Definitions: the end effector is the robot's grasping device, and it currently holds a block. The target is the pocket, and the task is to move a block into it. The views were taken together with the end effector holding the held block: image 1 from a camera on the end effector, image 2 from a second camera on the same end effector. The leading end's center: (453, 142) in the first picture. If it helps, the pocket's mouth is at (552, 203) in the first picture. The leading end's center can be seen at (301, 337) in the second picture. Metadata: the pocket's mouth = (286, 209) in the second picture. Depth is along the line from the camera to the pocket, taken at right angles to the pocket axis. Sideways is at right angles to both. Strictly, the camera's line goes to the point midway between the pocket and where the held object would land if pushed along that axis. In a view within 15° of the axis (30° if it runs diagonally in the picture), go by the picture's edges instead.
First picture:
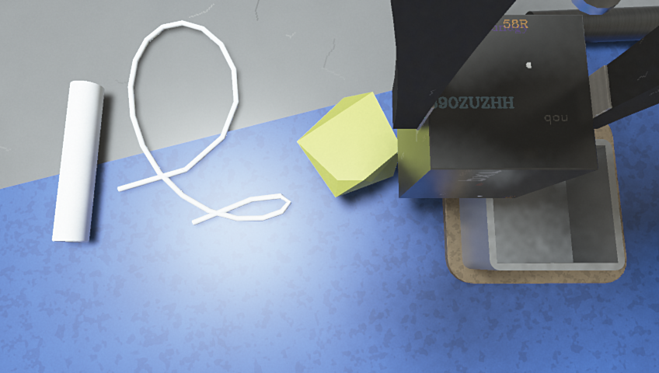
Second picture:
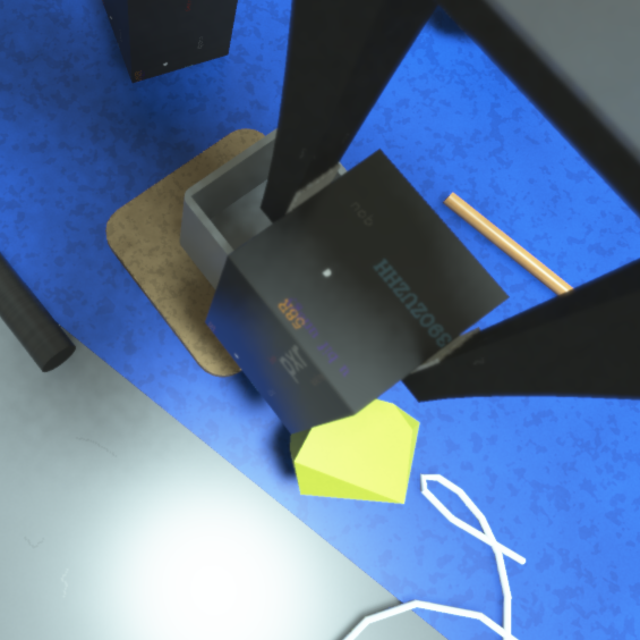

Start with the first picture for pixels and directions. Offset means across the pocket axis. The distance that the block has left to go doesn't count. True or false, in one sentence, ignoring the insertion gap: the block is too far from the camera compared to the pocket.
False, it is not too far from the camera.
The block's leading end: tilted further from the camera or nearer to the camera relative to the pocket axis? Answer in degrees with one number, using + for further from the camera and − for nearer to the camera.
0.0
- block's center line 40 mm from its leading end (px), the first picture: (495, 102)
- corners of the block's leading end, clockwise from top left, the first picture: (395, 89), (506, 89), (513, 198), (398, 198)
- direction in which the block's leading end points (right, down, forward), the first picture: [0.00, 0.17, 0.99]
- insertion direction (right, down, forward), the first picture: [0.00, 0.17, 0.99]
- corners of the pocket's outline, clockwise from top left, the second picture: (190, 196), (296, 123), (382, 223), (275, 301)
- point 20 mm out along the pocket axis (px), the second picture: (304, 173)
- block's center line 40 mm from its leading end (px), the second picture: (352, 290)
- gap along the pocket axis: 0.001 m
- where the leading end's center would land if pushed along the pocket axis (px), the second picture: (300, 338)
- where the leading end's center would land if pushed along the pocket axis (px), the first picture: (452, 143)
